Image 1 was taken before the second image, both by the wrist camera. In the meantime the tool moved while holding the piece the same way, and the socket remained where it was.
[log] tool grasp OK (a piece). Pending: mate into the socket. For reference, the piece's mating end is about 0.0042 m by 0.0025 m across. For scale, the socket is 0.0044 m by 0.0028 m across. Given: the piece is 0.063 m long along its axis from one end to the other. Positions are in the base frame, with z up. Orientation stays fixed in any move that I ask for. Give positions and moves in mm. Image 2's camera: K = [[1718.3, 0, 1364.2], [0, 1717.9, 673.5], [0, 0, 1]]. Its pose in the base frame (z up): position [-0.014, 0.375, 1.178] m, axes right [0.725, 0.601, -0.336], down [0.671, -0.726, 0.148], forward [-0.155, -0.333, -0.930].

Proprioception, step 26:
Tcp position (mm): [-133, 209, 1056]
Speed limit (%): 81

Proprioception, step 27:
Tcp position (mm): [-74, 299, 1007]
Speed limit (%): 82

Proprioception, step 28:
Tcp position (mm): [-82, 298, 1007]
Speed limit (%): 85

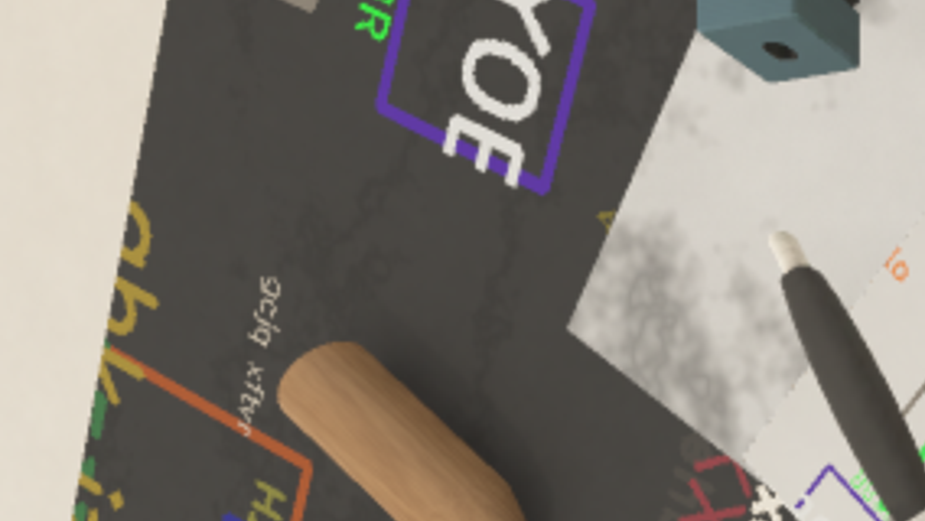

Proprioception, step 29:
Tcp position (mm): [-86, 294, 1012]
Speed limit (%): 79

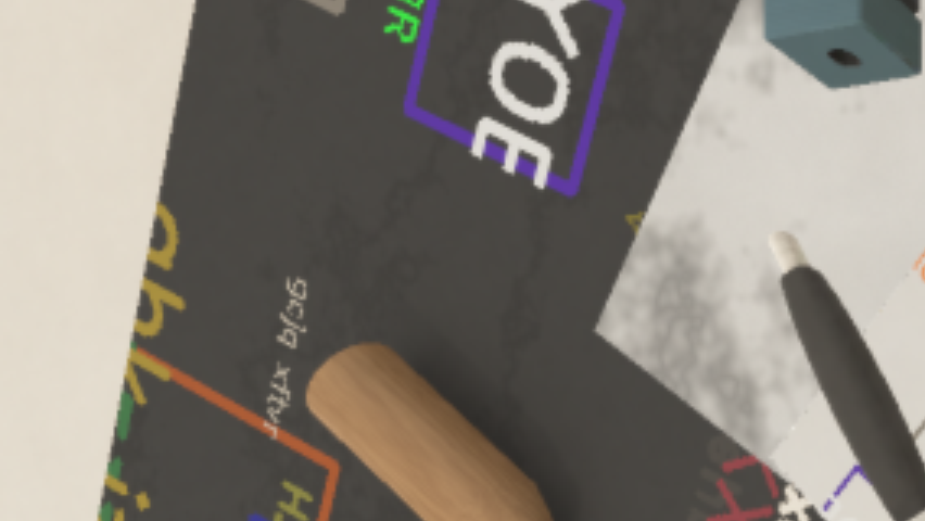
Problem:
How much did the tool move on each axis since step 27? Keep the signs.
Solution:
[-12, -5, 5]
